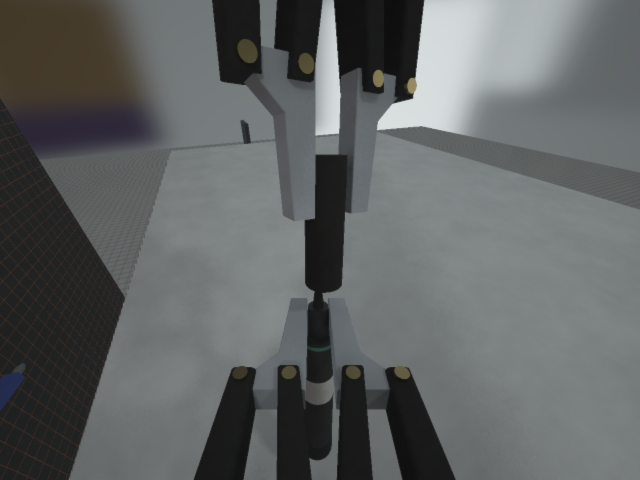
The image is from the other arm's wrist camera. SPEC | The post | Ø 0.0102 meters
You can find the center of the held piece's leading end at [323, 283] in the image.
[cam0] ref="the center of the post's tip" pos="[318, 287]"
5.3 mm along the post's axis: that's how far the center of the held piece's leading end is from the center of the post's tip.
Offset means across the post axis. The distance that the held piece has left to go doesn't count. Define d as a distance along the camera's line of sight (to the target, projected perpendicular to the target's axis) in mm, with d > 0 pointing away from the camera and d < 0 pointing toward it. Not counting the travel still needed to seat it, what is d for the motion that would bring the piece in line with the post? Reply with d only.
5.7
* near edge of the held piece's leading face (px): [323, 293]
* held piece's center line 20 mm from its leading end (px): [324, 236]
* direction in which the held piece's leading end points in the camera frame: [0.00, 0.95, 0.31]
